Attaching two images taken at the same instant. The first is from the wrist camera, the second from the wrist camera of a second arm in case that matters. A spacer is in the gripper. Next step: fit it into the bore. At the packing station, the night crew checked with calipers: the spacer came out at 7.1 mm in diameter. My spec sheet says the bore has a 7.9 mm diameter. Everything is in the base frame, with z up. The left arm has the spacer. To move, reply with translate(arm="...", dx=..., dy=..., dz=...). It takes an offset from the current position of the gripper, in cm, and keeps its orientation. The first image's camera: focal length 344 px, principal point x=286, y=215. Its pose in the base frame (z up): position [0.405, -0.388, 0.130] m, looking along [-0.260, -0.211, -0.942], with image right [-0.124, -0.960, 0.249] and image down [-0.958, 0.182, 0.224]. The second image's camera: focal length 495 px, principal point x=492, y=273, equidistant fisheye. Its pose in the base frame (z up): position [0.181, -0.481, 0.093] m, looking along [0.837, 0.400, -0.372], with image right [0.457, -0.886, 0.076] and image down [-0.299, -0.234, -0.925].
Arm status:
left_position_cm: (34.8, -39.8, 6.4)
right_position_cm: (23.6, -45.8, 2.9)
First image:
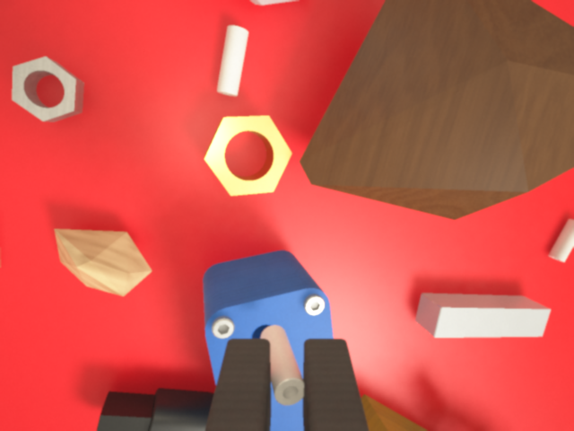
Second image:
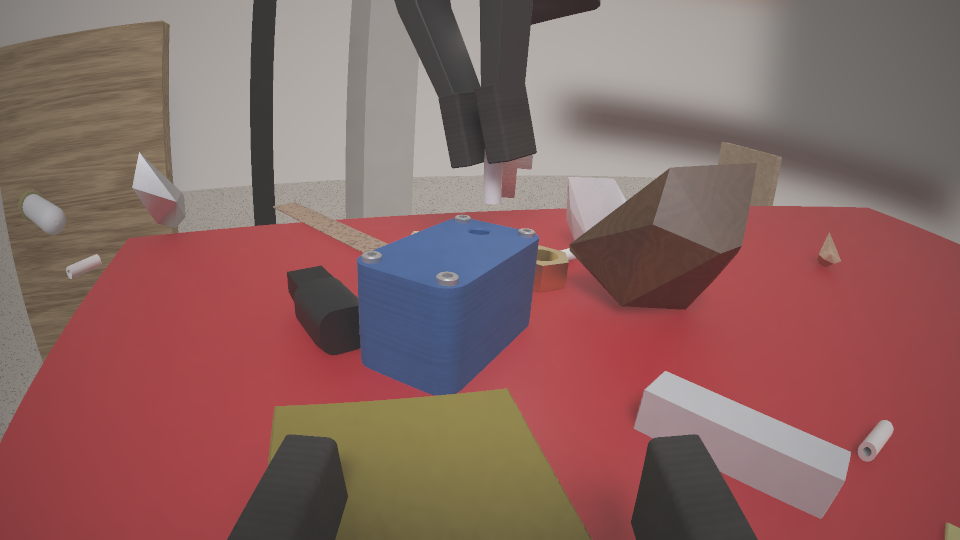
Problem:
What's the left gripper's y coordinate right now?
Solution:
-39.8 cm
